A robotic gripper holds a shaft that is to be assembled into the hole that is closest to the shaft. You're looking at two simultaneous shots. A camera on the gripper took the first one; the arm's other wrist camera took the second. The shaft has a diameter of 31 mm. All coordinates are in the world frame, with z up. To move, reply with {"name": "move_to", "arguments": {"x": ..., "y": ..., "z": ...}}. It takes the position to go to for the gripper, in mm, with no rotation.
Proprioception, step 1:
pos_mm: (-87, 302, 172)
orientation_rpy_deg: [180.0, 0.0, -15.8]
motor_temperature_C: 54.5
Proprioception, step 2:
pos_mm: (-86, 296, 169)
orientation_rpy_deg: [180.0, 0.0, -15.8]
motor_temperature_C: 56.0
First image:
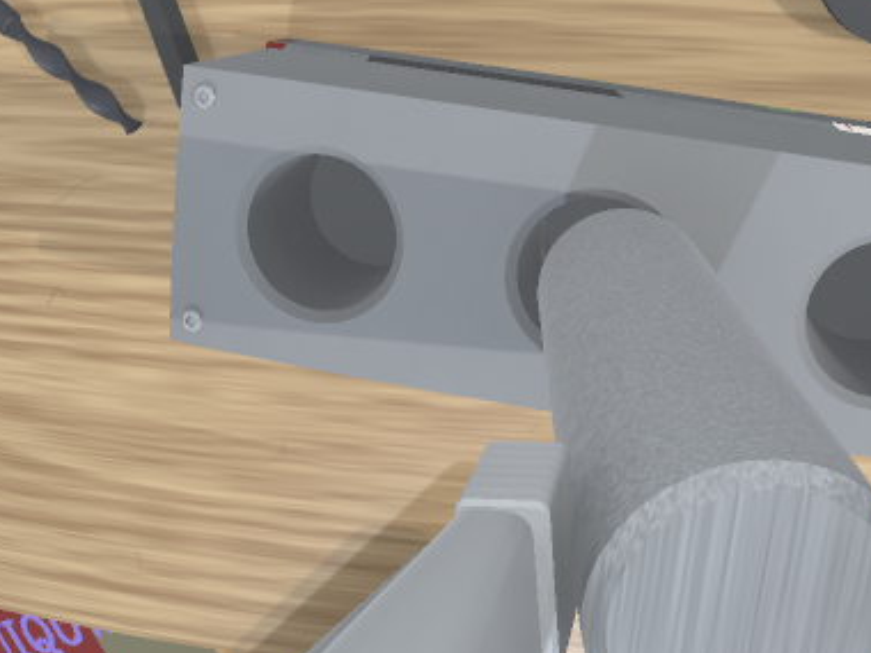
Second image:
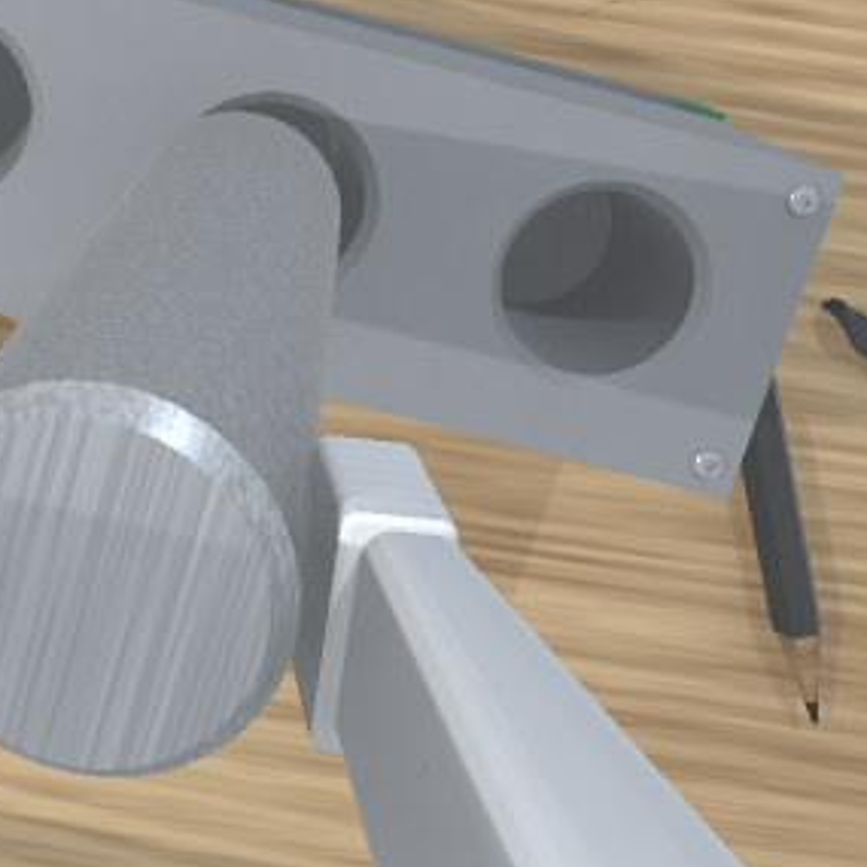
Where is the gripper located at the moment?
(-86, 296, 169)
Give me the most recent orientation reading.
[180.0, 0.0, -15.8]
